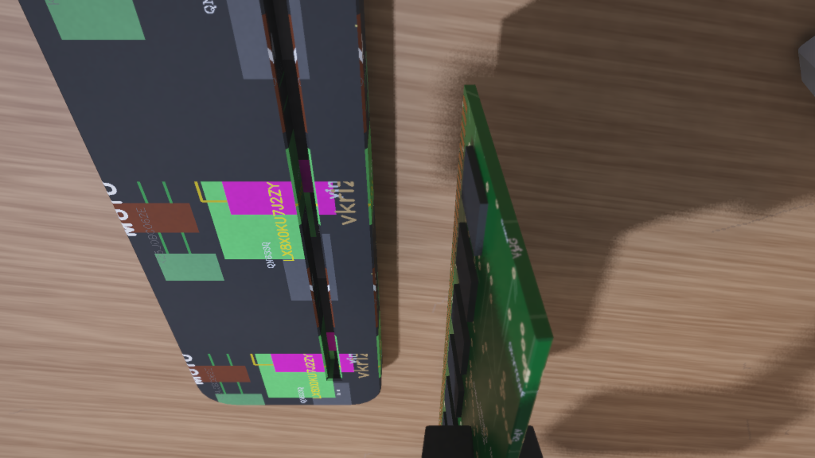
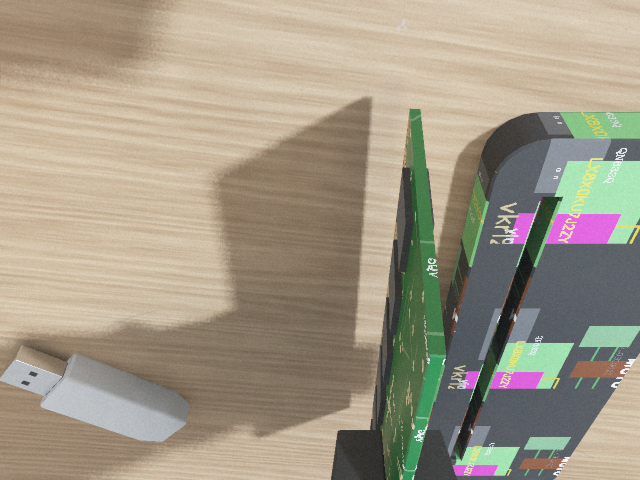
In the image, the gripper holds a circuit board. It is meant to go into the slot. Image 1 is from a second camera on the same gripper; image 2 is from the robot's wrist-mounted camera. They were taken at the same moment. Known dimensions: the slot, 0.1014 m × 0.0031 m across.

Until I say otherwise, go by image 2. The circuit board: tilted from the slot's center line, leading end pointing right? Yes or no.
Yes
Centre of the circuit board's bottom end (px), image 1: [451, 306]
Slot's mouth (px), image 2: [490, 364]
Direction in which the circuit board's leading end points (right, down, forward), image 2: [0.07, -0.69, 0.72]
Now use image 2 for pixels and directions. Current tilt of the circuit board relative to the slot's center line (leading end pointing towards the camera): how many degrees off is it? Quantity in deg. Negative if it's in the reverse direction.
-1
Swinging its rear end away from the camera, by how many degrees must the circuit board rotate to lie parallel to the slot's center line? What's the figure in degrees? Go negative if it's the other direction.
1
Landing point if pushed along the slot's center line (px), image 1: [450, 297]
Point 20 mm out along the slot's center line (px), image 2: [511, 444]
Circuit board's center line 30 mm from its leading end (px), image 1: [474, 449]
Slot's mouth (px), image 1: [310, 227]
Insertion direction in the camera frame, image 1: [0.00, -0.69, 0.72]
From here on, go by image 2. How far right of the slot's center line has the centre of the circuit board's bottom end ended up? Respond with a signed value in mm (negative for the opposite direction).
-20.4
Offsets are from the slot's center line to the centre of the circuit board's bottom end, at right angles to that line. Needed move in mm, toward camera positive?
-25.9 mm
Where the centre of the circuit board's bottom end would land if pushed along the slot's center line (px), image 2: [386, 310]
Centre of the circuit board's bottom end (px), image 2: [387, 318]
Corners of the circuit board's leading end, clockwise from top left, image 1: [462, 100], [473, 99], [444, 422], [438, 422]
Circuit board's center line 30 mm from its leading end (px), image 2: [389, 457]
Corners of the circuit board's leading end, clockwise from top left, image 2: [407, 123], [418, 123], [375, 429], [369, 429]
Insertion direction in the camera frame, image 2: [0.00, -0.69, 0.72]
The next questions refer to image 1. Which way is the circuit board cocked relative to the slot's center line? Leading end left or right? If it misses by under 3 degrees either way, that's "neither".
Left
